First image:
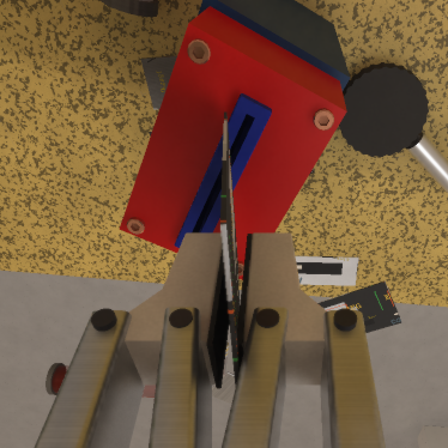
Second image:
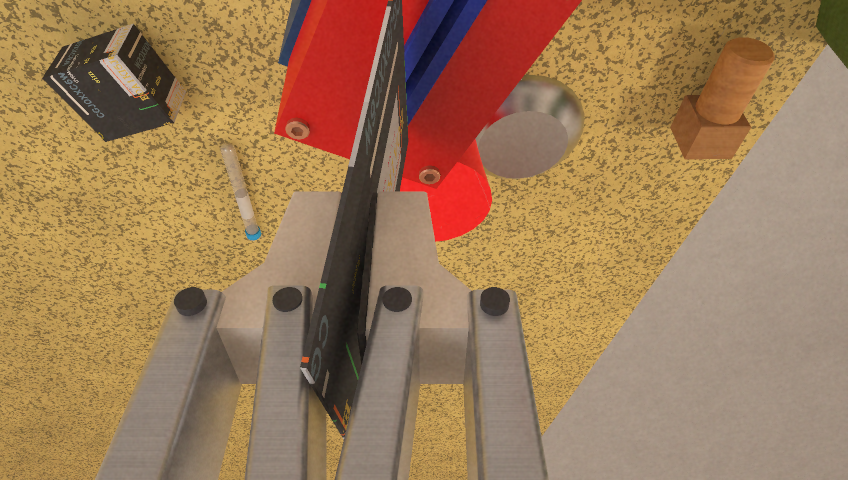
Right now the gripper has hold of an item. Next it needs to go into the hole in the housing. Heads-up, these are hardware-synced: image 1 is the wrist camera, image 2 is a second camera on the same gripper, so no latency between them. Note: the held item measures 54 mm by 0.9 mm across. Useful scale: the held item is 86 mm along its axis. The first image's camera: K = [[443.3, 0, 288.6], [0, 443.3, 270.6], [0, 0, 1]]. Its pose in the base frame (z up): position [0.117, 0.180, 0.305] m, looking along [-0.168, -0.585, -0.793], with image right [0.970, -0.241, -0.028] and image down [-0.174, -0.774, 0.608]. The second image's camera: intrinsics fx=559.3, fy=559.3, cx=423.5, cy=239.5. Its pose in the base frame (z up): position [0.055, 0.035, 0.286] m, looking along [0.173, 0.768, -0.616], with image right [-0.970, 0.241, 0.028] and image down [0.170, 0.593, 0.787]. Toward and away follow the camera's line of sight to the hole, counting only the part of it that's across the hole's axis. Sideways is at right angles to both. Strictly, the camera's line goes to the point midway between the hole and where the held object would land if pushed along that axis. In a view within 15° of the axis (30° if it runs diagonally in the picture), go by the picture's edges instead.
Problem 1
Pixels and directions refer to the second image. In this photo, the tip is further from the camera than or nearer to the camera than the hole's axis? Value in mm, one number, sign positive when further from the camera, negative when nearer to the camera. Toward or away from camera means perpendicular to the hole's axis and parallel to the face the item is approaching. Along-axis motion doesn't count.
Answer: -0.7

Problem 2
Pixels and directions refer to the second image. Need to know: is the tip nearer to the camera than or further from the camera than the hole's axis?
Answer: Nearer

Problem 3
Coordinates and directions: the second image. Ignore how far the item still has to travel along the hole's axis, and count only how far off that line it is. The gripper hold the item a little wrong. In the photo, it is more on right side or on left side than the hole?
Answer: Left side

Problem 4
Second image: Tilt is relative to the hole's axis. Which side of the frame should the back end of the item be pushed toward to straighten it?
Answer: Right

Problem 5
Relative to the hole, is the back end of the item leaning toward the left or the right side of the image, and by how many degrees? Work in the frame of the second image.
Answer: Toward the left side, 8.5 degrees

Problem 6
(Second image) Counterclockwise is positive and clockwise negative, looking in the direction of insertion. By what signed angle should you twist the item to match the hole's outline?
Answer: -27.6°

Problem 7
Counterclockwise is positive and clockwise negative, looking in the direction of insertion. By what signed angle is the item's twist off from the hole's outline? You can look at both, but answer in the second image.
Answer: +27.6°

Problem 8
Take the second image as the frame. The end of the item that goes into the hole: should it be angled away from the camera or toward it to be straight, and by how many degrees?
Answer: Away from the camera, 6.8°
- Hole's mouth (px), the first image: (217, 186)
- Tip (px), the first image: (231, 192)
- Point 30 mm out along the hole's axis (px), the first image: (202, 232)
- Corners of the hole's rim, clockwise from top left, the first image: (246, 113), (255, 118), (194, 246), (187, 242)
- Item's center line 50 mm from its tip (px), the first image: (233, 263)
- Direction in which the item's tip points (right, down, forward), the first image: [-0.12, -0.51, 0.85]
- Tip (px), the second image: (403, 68)
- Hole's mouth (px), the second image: (424, 62)
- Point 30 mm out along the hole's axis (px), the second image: (428, 142)
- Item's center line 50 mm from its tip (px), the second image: (369, 239)
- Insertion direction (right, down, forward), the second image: [-0.03, -0.79, 0.62]
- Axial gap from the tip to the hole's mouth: 3.4 mm
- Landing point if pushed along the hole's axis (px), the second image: (403, 60)
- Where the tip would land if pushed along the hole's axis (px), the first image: (232, 188)

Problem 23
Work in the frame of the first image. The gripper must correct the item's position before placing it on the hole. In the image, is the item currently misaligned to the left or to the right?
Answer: To the right
